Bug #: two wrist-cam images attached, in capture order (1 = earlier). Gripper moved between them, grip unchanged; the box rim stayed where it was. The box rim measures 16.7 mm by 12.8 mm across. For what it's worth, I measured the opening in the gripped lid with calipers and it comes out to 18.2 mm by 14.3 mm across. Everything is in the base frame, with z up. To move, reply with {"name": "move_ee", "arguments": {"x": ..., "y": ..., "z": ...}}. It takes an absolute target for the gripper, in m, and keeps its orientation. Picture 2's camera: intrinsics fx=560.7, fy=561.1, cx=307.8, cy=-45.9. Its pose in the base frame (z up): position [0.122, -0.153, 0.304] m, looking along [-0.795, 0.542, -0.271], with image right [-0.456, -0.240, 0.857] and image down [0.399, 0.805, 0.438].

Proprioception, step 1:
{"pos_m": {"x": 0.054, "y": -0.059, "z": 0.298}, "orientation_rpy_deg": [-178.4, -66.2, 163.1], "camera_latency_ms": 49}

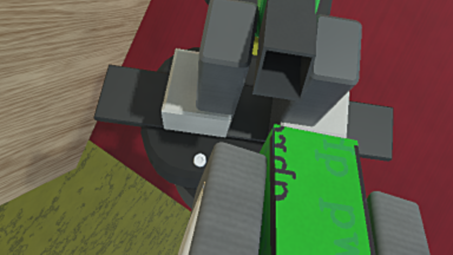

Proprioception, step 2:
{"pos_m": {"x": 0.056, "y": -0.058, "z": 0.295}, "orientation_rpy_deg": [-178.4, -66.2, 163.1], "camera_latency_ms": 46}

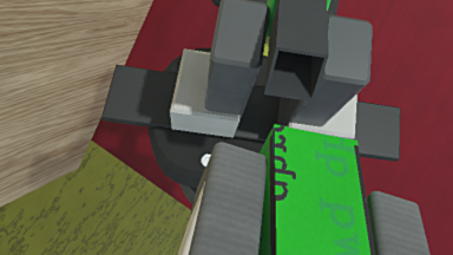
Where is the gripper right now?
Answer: {"x": 0.056, "y": -0.058, "z": 0.295}
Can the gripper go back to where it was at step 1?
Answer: {"name": "move_ee", "arguments": {"x": 0.054, "y": -0.059, "z": 0.298}}
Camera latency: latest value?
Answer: 46 ms
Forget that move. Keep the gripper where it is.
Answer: {"name": "move_ee", "arguments": {"x": 0.056, "y": -0.058, "z": 0.295}}
